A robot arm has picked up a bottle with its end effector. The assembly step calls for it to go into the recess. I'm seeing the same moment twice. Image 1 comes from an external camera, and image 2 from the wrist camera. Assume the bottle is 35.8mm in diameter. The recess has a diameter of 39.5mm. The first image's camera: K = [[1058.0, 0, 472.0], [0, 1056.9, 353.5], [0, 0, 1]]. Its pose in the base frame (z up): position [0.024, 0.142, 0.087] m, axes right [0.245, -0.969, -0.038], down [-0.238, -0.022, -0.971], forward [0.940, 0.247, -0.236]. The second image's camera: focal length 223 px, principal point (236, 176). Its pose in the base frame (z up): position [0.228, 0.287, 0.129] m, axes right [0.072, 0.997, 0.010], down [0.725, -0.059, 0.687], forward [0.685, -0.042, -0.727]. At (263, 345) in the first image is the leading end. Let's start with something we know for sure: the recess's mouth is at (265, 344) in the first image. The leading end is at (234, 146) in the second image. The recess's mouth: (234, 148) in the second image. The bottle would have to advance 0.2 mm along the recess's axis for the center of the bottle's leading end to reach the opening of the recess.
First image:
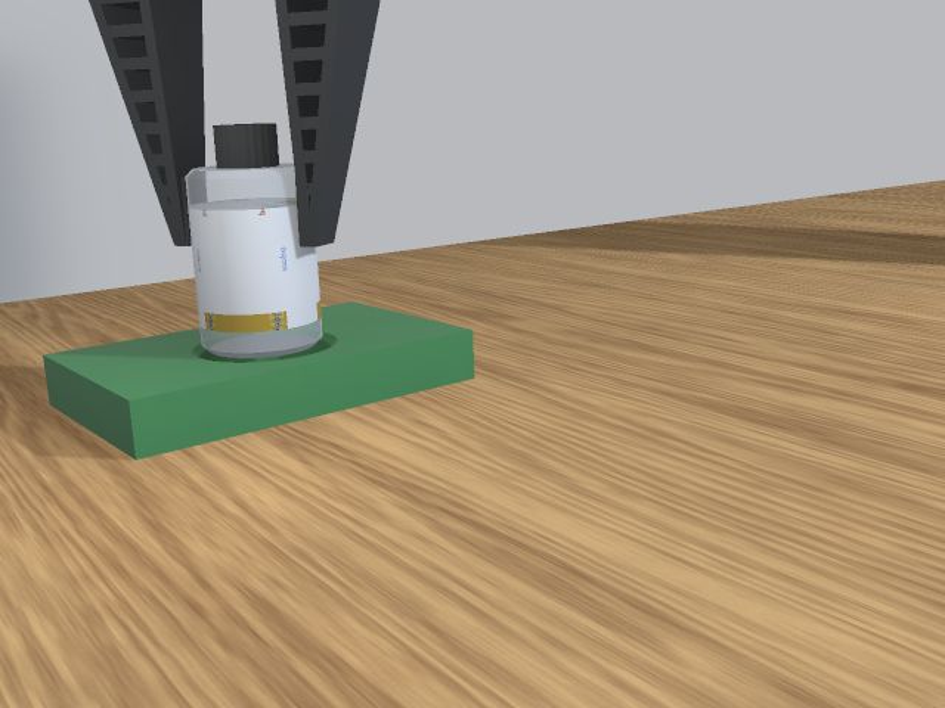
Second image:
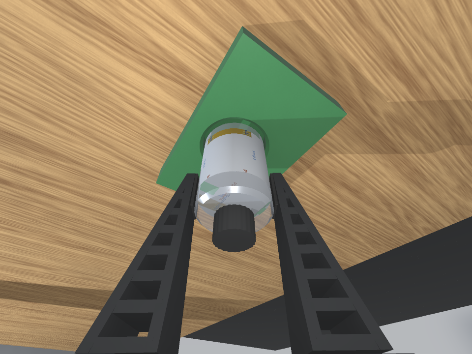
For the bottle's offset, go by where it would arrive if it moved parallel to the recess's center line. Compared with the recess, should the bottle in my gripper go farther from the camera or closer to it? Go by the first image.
It should go farther from the camera.
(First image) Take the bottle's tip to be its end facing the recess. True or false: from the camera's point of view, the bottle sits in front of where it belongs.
True
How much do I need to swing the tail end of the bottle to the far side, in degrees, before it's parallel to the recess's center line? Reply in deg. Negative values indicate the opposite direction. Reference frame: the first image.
0
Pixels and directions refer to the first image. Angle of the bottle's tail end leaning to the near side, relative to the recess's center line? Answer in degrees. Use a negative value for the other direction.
0
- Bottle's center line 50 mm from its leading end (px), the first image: (249, 178)
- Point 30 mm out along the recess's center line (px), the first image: (256, 246)
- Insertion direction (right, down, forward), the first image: [0.04, 0.97, 0.24]
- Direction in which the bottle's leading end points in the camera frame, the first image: [0.03, 0.97, 0.24]
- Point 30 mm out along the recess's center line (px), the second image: (234, 182)
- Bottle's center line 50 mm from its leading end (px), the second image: (234, 211)
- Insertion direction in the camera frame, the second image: [-0.01, -0.69, 0.73]
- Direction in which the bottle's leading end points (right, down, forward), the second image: [0.00, -0.69, 0.73]
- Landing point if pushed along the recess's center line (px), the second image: (234, 146)
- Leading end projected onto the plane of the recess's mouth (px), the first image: (263, 346)
